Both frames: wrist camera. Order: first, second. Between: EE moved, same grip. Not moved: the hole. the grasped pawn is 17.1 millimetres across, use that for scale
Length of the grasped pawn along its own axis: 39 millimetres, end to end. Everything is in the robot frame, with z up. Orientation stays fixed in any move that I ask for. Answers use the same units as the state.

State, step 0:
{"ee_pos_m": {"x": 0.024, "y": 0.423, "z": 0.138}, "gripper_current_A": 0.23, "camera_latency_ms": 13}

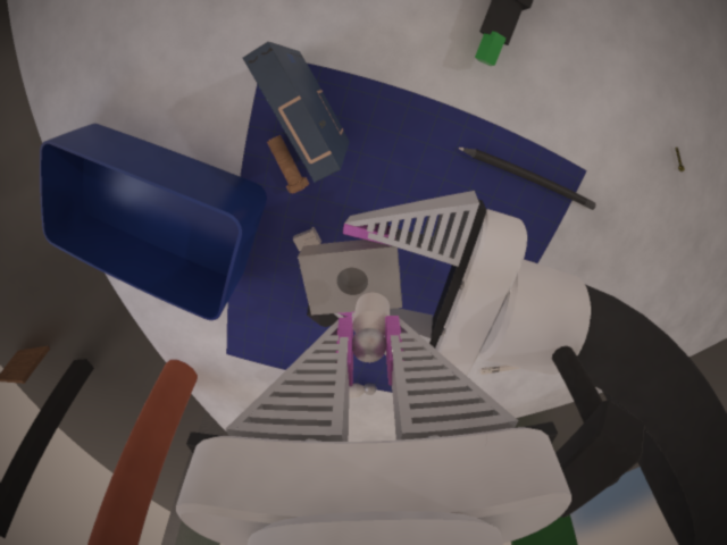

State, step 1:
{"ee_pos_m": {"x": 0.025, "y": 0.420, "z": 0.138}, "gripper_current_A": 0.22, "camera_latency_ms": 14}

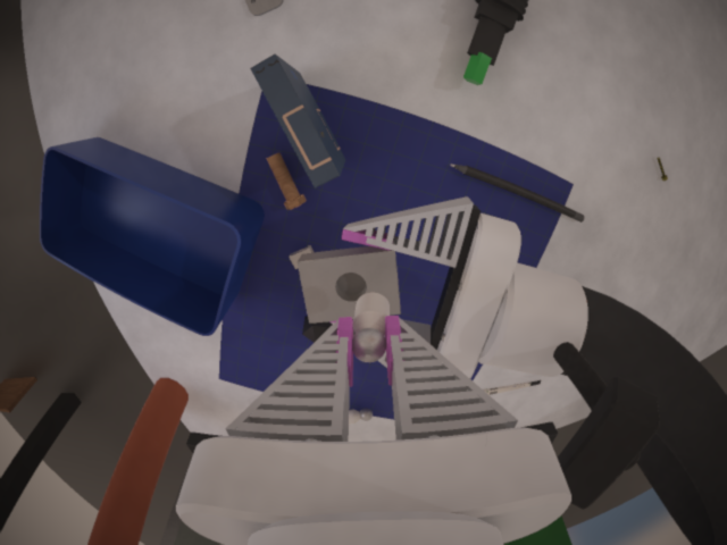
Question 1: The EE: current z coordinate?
0.138 m
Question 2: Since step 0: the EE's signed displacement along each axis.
{"x": 0.001, "y": -0.003, "z": 0.000}
